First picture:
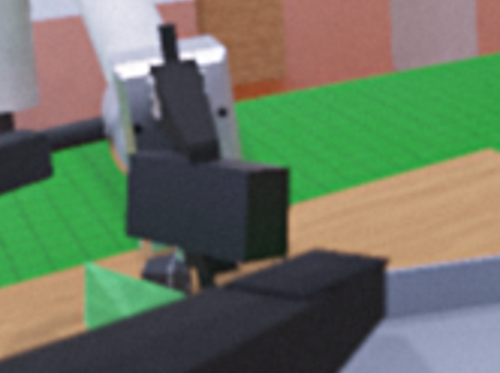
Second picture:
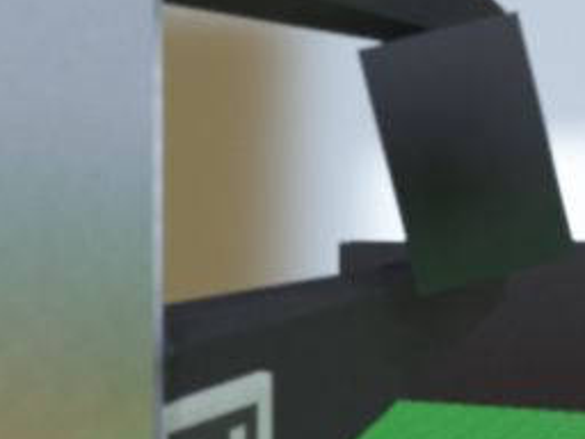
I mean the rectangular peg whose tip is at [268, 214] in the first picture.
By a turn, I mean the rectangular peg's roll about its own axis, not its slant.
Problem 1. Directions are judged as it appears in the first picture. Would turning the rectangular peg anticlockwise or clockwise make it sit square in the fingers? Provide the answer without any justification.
anticlockwise

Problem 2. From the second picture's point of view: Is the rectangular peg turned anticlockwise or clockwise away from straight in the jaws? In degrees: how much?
anticlockwise, 14°

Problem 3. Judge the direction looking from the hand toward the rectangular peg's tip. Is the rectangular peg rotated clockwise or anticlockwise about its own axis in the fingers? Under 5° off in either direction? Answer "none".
anticlockwise

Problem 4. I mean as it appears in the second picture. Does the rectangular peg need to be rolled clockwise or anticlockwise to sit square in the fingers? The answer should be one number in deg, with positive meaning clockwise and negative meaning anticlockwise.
14
